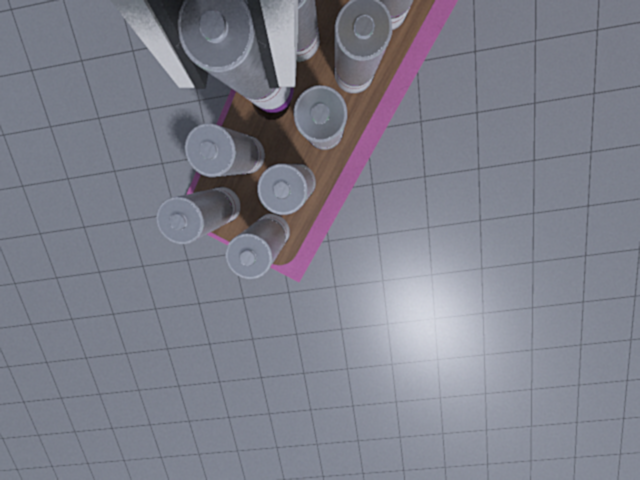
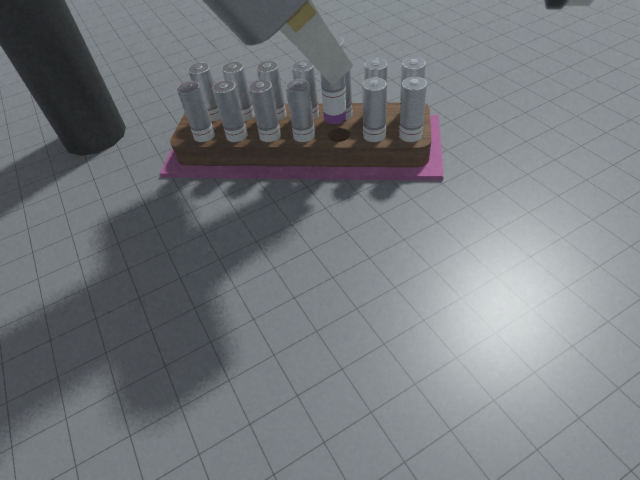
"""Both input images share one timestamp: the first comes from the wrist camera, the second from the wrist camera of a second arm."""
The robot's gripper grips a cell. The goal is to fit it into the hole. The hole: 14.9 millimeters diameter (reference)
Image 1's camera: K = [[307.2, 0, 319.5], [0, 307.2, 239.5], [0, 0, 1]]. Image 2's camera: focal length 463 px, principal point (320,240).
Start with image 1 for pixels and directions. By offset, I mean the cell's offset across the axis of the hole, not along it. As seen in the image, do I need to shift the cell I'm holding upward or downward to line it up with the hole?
downward
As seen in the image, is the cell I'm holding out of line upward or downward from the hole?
upward
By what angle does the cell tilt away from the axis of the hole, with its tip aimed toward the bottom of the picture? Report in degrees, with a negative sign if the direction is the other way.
-1
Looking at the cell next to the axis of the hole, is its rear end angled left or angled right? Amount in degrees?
1 deg left
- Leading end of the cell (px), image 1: (272,89)
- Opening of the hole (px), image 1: (271,99)
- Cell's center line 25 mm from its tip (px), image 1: (252,68)
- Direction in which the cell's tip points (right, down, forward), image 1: [0.06, -0.25, 0.97]
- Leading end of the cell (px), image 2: (335,117)
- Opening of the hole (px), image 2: (338,134)
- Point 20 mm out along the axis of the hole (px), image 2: (337,108)
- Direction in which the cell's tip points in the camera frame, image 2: [0.07, 0.65, 0.76]
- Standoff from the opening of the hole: 11.6 mm
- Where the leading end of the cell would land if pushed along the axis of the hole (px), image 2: (336,132)
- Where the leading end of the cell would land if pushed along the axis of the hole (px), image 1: (278,97)
